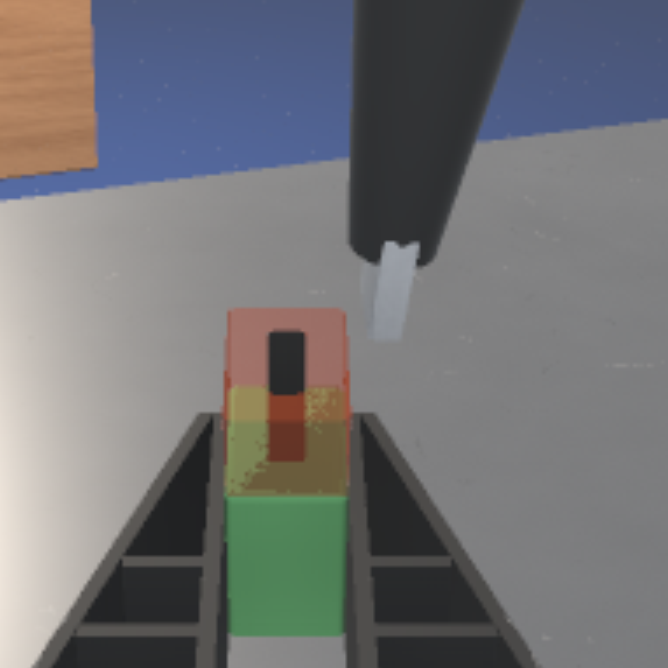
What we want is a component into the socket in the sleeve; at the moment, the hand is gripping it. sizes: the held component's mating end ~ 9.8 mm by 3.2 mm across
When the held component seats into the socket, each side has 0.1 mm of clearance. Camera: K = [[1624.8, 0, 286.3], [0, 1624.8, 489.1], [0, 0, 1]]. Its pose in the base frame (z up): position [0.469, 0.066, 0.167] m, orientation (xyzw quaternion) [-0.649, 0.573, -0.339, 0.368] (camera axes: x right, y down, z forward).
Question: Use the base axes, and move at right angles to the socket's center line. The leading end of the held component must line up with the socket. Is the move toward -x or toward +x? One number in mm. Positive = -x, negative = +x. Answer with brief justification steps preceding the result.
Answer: Move to the right ≈ -8.6 mm, along [0.08, -1.00, 0.01]
Move away from the viewer ≈ -7.9 mm, along [0.98, 0.08, 0.16]
x: -8.6 × 0.08 + -7.9 × 0.98 = -8.4 mm
So: 8.4

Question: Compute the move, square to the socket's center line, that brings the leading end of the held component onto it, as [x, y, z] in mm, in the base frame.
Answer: [-8.5, 7.9, -1.4]

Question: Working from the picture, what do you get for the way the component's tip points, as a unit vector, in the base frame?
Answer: [0.15, 0.11, -0.98]

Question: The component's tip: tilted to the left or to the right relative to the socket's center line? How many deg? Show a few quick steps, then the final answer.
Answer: Tip at x=379, y=313
30 mm back along its center line: x=434, y=12
If it were straight, that would be at x=392, y=10
The difference has a component of 41.6 px to the right
At about 12.0 px/mm, that's 41.6 / 12.0 = 3.5 mm
Its back end leans asin(3.5 / 30) = 7° that way, so its tip points to the left
So: left, 7°

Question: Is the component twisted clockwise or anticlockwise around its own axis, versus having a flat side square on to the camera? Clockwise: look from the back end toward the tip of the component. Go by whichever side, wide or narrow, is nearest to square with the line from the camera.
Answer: anticlockwise

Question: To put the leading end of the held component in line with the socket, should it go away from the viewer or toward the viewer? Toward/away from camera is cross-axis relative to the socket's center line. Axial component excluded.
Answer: toward

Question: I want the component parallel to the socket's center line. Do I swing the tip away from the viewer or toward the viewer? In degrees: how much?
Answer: 0°
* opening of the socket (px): x=286, y=361
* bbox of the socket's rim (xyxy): [267, 331, 306, 394]
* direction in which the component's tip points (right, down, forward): [-0.12, 0.77, 0.63]
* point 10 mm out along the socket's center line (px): x=286, y=268

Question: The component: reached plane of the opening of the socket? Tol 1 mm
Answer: yes
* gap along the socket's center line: 0.3 mm
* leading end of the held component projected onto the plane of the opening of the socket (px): x=379, y=316
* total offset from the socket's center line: 11.7 mm
